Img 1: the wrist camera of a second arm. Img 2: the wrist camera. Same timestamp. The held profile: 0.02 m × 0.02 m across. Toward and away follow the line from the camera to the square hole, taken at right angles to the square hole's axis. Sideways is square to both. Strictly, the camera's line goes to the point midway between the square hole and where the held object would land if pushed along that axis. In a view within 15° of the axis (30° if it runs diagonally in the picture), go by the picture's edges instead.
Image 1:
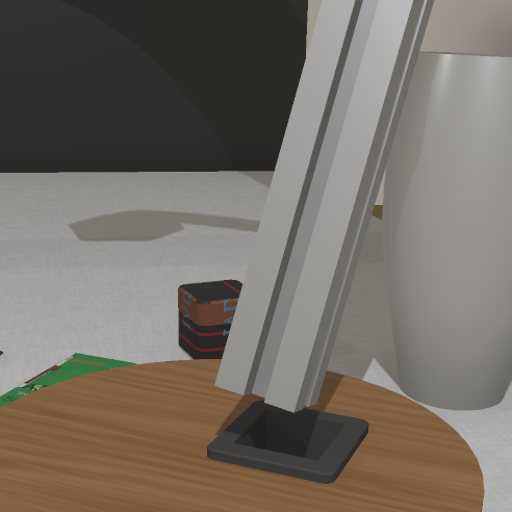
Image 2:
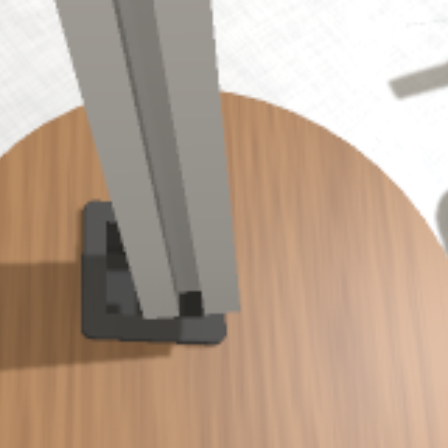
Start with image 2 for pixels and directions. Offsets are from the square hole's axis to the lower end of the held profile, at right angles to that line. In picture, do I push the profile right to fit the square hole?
No
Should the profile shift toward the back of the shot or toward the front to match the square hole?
Toward the back
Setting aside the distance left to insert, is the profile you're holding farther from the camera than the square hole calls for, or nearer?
Nearer
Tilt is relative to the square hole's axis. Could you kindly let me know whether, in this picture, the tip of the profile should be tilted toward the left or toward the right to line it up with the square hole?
The tip should be tilted toward the left.
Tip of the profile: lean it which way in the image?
Left
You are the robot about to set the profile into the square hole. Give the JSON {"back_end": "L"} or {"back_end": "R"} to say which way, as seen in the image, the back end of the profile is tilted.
{"back_end": "L"}
